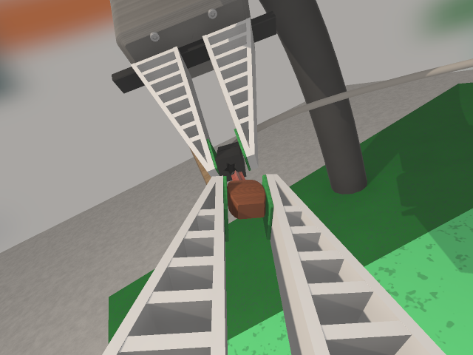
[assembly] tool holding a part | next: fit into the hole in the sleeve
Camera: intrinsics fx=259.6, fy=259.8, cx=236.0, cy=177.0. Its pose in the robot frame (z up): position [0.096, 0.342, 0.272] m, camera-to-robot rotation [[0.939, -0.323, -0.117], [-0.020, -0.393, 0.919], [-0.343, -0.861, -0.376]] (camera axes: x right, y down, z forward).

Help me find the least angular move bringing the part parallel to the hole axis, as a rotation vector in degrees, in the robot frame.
[0, 0, -7]
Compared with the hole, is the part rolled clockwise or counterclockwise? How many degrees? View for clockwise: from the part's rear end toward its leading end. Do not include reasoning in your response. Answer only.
clockwise, 15 degrees
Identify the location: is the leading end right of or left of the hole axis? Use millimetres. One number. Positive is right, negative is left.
2.6
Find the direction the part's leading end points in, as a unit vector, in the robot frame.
[-0.12, 0.99, -0.02]
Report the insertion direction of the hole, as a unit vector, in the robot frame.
[0.00, 1.00, -0.03]
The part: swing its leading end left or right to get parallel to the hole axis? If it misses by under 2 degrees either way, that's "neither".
right
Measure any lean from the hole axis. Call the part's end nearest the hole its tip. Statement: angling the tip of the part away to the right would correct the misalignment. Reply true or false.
true
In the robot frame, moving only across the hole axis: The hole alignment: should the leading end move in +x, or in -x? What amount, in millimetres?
-x, 2.4 mm
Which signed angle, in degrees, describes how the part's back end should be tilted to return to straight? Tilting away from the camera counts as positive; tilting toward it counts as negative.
+2°
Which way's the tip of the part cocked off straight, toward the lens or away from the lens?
Away
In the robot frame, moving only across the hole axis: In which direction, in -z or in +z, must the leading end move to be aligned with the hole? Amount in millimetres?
+z, 1.1 mm
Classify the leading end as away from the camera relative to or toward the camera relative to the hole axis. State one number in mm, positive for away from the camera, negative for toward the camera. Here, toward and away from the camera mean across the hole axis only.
0.2
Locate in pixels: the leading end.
(236, 175)
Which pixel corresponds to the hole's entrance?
(230, 168)
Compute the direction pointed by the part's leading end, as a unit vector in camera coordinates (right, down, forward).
[-0.13, -0.33, 0.94]
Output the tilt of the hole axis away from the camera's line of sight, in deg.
20 degrees
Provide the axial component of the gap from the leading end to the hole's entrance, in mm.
7.4 mm
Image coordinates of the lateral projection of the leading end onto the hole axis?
(230, 174)
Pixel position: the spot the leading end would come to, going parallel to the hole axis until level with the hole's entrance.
(236, 169)
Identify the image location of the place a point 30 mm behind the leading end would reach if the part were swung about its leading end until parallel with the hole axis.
(237, 209)
